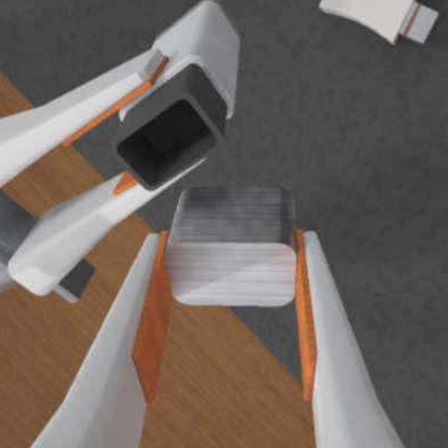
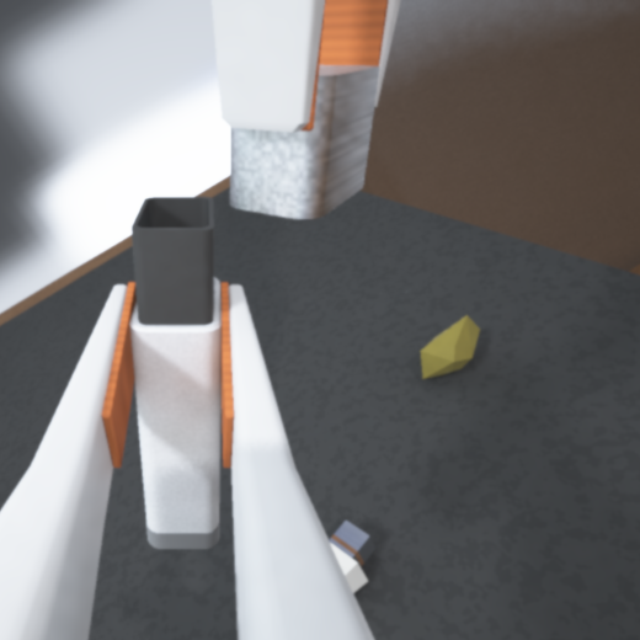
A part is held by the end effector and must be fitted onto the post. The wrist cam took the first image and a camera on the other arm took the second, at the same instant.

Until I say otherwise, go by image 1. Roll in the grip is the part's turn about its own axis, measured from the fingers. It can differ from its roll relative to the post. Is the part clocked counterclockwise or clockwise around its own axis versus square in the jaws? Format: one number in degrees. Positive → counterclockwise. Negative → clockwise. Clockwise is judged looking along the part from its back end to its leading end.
0
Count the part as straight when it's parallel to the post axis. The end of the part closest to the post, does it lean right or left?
It leans right.
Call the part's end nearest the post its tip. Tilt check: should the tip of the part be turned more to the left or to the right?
left
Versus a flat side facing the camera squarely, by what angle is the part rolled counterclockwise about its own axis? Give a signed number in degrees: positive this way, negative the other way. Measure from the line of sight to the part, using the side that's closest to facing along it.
8
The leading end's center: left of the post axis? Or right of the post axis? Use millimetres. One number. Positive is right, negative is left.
21.8
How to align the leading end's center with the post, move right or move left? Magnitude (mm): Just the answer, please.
Left, 21.8 mm
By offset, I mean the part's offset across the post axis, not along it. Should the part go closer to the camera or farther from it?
Closer
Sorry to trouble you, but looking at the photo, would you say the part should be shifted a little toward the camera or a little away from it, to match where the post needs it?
toward
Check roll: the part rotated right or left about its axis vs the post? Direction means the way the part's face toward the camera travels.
Right
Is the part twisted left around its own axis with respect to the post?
No
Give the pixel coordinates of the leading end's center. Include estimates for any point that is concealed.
[238, 218]
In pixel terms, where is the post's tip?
[166, 145]
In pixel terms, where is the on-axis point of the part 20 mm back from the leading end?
[232, 264]
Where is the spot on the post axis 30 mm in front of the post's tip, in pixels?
[146, 211]
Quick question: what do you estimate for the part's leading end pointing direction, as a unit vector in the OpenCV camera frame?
[0.03, -0.70, 0.71]
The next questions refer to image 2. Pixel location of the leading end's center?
[299, 195]
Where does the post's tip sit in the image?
[175, 211]
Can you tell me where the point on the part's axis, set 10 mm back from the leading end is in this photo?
[302, 147]
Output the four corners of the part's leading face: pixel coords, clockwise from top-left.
[221, 207], [287, 174], [368, 185], [315, 223]
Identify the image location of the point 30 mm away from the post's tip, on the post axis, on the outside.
[170, 52]
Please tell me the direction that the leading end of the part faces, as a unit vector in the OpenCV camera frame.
[0.02, 0.86, 0.51]
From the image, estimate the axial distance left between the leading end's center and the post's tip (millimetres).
2.6 mm
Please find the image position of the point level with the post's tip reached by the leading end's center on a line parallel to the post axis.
[298, 207]
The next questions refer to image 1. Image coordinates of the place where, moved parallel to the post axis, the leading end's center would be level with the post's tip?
[238, 213]
